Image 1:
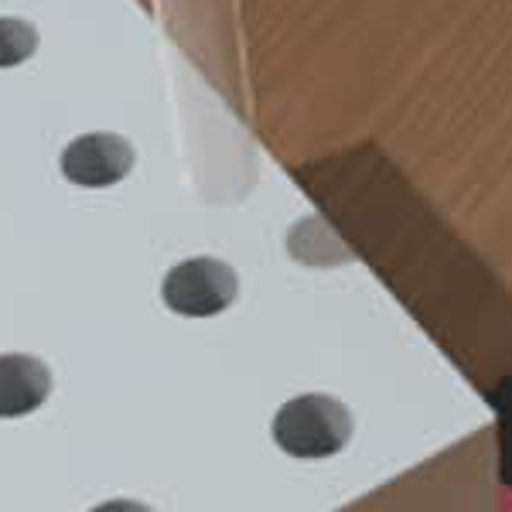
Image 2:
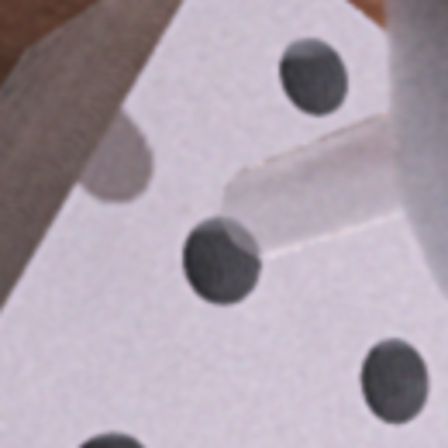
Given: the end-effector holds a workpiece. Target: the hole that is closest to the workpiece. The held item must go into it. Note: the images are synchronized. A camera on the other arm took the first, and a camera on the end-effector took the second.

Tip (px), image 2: (257, 212)
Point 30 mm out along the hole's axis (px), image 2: (373, 210)
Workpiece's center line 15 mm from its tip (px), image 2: (337, 183)
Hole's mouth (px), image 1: (200, 286)
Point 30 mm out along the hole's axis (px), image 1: (175, 132)
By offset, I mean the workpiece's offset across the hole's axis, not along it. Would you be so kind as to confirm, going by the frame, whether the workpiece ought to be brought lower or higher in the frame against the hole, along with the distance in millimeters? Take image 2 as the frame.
Lower, 3.7 mm
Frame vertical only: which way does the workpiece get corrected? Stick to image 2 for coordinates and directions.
Toward the bottom
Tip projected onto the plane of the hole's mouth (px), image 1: (234, 262)
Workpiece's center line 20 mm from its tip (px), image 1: (205, 70)
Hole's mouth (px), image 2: (222, 260)
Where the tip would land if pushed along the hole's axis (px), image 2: (180, 240)
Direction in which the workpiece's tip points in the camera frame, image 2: [-0.64, 0.30, 0.71]
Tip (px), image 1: (222, 179)
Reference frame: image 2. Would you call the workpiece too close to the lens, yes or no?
Yes
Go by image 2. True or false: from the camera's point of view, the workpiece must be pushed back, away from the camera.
True
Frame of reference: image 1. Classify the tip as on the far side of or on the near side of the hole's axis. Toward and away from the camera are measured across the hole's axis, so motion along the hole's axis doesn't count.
Far side
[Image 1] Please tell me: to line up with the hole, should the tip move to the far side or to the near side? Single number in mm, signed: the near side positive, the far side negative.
+3.2
